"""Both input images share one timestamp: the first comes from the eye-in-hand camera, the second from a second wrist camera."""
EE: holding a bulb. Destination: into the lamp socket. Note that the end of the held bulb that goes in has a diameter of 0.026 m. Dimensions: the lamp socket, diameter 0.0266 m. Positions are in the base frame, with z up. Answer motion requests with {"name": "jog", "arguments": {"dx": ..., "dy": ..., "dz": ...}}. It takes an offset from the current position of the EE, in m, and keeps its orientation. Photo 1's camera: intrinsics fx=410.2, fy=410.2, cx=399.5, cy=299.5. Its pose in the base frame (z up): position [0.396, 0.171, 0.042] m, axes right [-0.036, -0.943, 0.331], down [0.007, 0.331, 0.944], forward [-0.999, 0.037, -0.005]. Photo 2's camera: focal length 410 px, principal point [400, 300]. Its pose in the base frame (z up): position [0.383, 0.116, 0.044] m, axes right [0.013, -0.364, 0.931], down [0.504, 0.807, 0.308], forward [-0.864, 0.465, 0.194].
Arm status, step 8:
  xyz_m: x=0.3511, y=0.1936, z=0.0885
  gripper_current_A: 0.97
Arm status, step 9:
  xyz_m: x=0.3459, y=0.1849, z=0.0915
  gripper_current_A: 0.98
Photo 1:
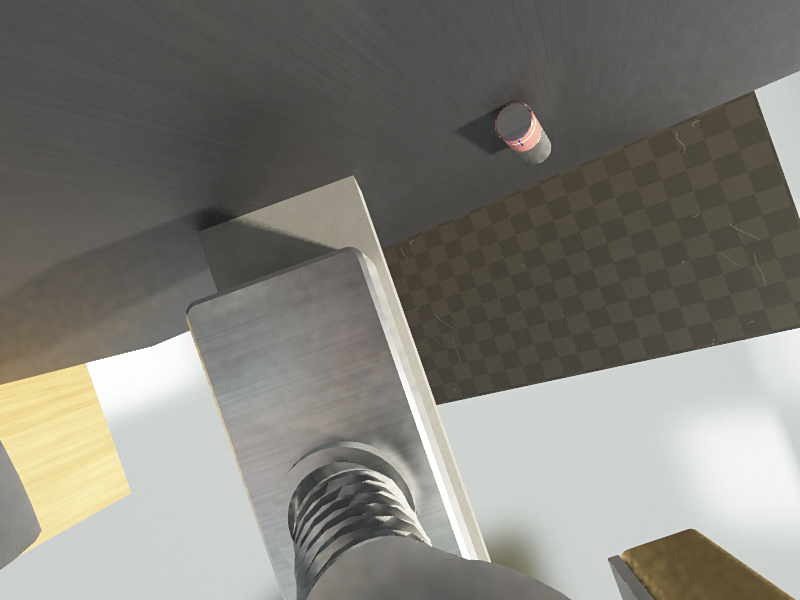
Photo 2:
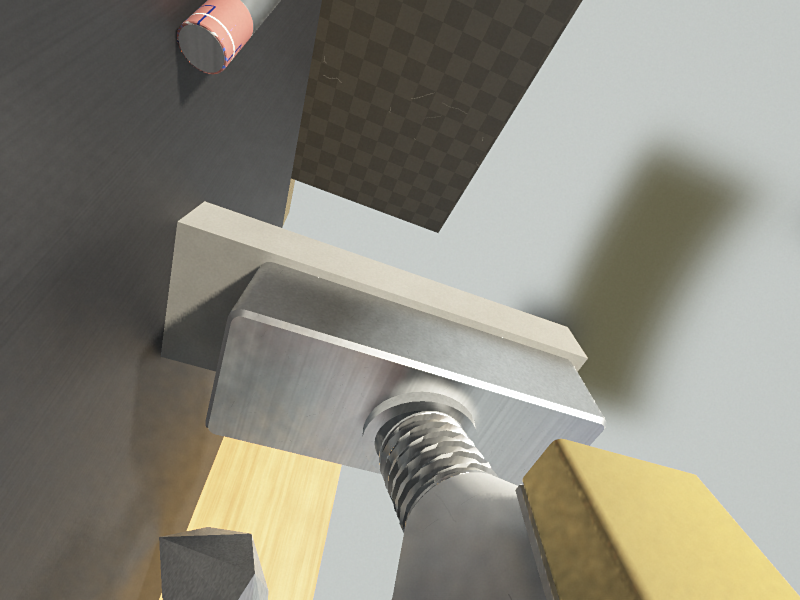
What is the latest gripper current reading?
0.98 A

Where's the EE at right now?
x=0.3459, y=0.1849, z=0.0915

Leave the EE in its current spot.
{"name": "jog", "arguments": {"dx": 0.0000, "dy": 0.0000, "dz": 0.0000}}

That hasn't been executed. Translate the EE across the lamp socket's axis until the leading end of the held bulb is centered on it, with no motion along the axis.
{"name": "jog", "arguments": {"dx": 0.0000, "dy": 0.0027, "dz": 0.0009}}
